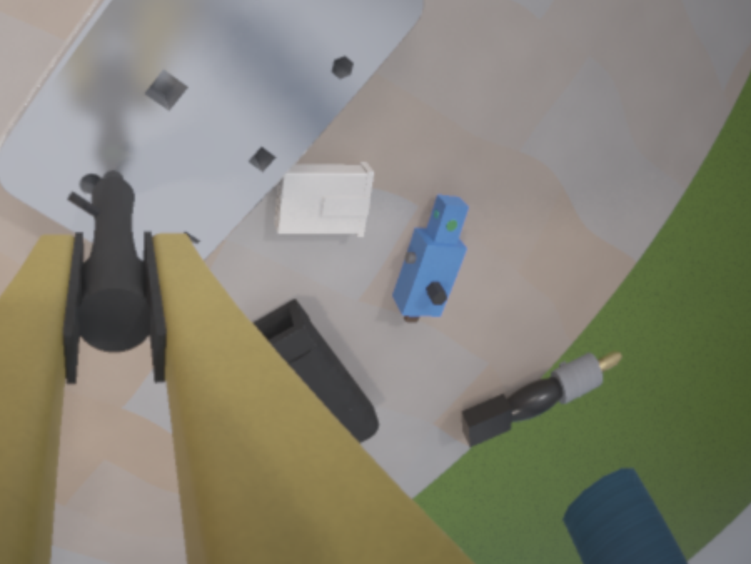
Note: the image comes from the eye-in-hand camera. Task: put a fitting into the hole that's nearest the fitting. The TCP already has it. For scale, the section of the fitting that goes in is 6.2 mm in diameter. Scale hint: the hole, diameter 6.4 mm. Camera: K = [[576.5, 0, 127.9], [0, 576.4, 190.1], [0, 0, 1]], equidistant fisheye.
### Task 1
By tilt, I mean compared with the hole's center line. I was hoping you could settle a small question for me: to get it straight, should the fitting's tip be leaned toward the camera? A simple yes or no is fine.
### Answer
Yes

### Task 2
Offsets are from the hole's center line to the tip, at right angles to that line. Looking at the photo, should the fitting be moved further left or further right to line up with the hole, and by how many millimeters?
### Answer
Further left, 5.7 mm

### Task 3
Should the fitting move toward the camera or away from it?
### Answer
away

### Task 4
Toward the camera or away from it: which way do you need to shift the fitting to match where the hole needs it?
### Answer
Away

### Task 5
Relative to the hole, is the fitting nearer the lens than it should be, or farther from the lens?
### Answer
Nearer
